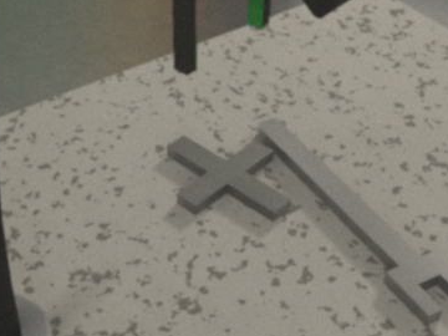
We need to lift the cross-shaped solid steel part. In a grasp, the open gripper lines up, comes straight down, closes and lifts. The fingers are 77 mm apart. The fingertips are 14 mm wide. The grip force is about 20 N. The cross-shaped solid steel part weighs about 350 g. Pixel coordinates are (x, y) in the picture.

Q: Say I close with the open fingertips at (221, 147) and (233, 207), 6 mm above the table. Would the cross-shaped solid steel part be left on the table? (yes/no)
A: no
